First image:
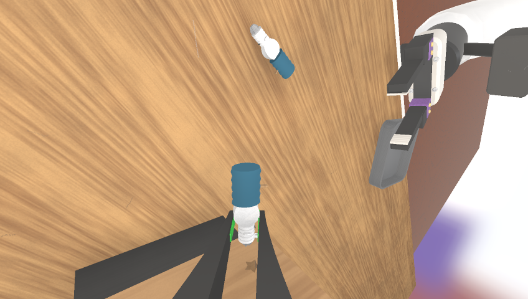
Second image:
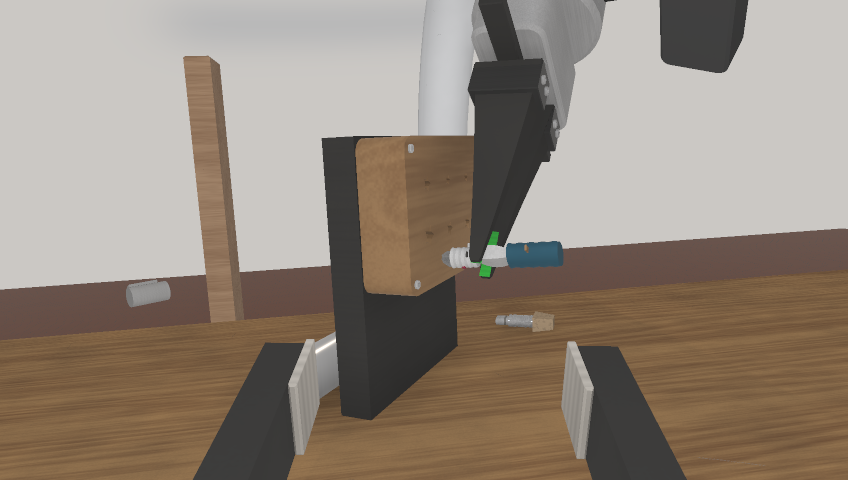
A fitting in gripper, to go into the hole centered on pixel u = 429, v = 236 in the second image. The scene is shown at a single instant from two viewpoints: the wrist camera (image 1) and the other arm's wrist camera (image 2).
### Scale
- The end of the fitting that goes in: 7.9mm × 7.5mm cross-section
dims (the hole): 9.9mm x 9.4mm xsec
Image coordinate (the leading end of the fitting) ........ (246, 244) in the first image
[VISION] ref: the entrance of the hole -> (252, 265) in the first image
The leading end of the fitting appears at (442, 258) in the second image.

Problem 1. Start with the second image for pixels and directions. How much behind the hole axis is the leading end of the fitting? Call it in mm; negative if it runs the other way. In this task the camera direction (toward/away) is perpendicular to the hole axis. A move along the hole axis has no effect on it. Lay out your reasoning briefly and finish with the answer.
The second image: tip at (442, 258), hole at (429, 236)
The first image: tip at (246, 244), hole at (252, 265)
Let g be the gap along the axis, d the offset away from the second image's camera, and s the offset downward in the second image
s ≈ 10.3 mm
In the second image it looks 6.4 mm out along the axis: 0.91 g + 0.41 d - 0.01 s = 6.4
In the first image it looks -3.9 mm across the axis (right is positive): -0.92 d - 0.4 s = -3.9
Solving: g = 7.3 mm, d = -0.2 mm
Final answer: -0.2
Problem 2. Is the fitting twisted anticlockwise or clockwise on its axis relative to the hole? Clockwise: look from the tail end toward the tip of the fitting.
clockwise
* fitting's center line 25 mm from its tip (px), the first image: (246, 212)
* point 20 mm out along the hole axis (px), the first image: (252, 238)
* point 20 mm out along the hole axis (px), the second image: (469, 236)
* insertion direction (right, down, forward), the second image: [-0.91, -0.02, 0.41]
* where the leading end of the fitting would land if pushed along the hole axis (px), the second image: (428, 257)
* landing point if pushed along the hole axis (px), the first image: (246, 253)
